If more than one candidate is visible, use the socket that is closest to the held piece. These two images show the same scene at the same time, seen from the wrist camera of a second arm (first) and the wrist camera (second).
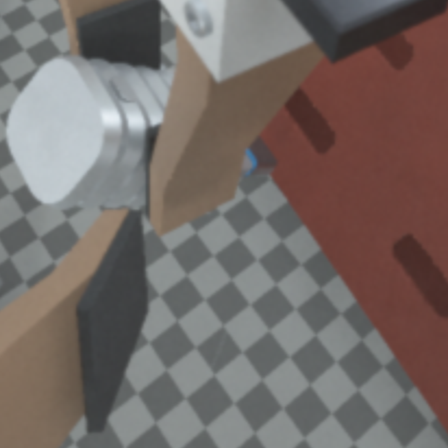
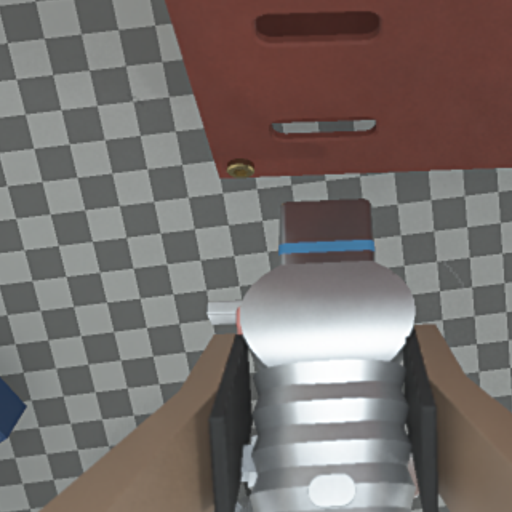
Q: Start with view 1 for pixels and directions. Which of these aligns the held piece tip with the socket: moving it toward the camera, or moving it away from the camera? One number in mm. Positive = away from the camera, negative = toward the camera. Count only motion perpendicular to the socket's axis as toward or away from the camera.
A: -7

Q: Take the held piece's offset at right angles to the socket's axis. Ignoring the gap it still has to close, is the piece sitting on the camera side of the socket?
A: No

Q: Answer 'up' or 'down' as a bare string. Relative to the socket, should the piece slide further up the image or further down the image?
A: up

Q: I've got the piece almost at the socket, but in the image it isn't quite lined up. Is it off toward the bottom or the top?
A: bottom
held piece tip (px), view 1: (254, 143)
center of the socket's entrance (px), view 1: (306, 118)
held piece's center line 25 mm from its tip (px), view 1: (190, 139)
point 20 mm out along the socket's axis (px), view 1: (262, 113)
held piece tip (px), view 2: (325, 206)
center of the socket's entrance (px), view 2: (324, 129)
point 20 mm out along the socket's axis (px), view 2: (326, 216)
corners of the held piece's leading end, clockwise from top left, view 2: (280, 202), (369, 198), (369, 209), (282, 213)
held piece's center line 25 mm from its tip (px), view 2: (328, 321)
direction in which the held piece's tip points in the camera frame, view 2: [-0.05, -0.85, 0.53]
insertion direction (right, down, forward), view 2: [-0.05, -0.85, 0.53]
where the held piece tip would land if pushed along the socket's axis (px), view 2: (324, 157)
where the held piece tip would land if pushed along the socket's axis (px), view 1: (280, 145)
